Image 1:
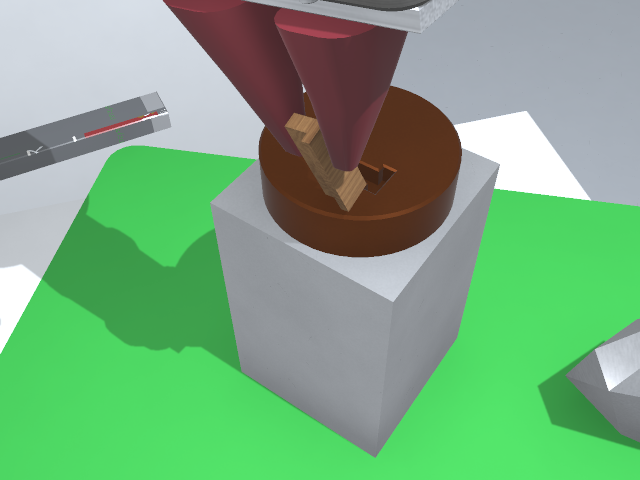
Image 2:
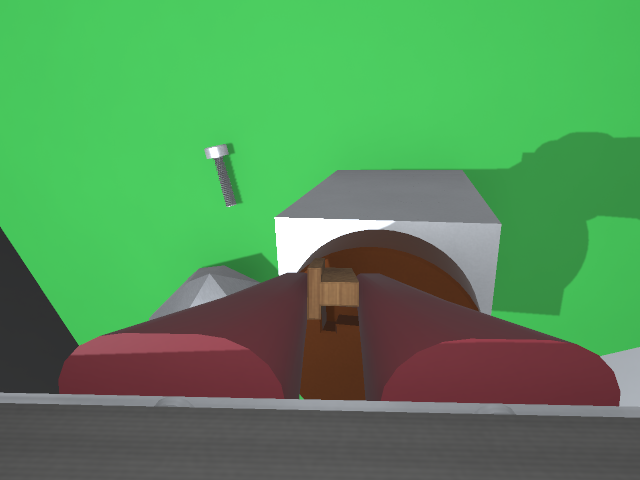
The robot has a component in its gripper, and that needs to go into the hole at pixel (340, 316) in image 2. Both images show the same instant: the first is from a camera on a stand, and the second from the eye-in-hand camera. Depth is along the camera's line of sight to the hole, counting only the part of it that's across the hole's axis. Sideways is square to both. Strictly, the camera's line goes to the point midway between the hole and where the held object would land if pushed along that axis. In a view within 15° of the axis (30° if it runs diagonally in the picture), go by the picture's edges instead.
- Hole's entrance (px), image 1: [369, 174]
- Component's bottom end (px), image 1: [343, 193]
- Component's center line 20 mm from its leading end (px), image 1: [322, 156]
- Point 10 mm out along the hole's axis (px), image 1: [370, 152]
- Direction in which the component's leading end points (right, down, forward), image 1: [0.34, 0.51, 0.79]
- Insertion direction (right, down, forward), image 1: [0.01, 0.65, 0.76]
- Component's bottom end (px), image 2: [333, 276]
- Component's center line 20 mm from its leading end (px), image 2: [333, 284]
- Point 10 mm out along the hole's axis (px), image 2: [334, 332]
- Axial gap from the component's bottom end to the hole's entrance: 5 mm
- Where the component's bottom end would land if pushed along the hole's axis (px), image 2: [336, 269]
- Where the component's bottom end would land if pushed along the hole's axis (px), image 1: [343, 204]
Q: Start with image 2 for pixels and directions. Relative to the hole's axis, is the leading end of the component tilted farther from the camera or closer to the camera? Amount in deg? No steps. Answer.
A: 20° farther
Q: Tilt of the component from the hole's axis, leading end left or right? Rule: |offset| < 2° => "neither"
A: Left
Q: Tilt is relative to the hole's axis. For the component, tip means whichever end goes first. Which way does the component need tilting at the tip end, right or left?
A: Right
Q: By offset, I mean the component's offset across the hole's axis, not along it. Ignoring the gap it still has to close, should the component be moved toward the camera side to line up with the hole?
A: No
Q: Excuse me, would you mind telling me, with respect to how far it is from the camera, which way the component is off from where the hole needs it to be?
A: Too near the camera
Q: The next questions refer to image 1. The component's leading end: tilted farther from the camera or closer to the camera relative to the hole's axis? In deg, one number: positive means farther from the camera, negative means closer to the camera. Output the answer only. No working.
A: 9
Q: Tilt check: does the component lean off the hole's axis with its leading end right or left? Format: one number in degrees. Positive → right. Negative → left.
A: 19
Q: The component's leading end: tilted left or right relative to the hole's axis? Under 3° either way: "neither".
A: Right
